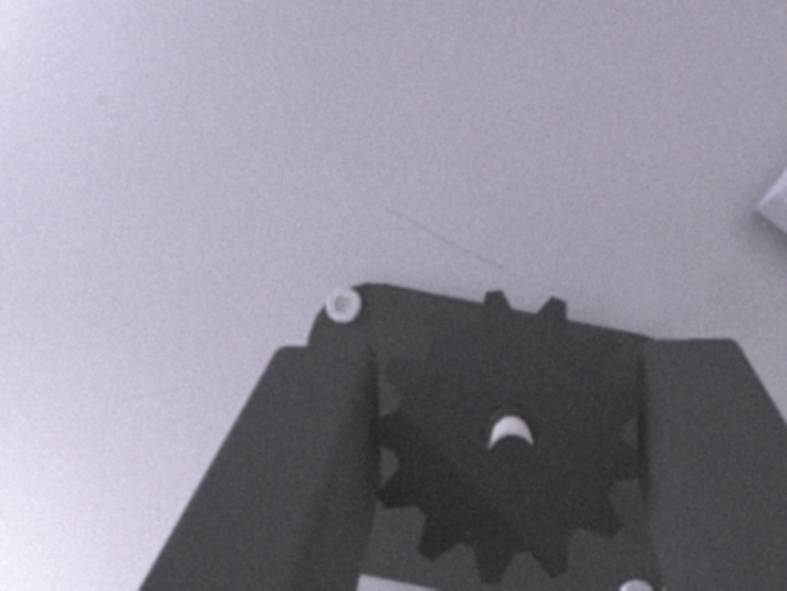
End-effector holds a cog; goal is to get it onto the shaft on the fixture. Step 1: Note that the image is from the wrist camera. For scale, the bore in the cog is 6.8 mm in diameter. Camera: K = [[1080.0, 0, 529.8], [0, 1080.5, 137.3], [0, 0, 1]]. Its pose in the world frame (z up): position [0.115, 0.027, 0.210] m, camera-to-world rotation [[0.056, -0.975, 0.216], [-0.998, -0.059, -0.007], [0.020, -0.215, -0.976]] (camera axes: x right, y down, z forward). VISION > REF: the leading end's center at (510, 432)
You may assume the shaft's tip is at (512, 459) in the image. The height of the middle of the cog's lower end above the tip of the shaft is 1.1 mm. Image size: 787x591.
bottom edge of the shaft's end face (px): (511, 485)
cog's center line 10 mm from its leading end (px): (509, 432)
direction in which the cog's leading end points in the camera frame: [0.00, 0.27, 0.96]
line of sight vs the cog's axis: 1 deg
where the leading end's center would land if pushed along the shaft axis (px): (510, 432)
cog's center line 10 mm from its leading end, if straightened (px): (511, 436)
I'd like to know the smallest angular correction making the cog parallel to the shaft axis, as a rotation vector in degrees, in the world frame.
[1, -3, 0]
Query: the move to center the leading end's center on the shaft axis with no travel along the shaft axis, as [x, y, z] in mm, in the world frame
[-3.5, -0.4, 0.0]
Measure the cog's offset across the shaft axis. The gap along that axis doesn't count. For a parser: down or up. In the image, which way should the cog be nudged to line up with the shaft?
down
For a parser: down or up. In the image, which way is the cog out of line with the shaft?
up
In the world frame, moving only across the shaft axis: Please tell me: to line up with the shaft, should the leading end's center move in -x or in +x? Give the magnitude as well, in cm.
-x, 0.3 cm
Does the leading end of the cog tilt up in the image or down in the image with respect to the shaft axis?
down
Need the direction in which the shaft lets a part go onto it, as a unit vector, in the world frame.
[0.00, 0.00, -1.00]
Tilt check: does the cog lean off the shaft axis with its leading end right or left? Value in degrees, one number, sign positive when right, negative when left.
1
